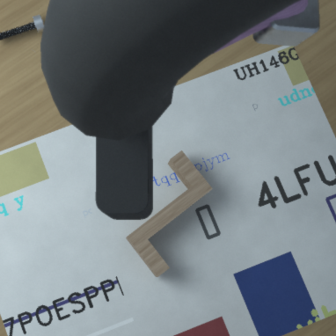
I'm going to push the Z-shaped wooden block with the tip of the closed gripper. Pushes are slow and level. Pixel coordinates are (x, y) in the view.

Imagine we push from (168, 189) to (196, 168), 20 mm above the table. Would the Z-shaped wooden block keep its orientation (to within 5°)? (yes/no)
no
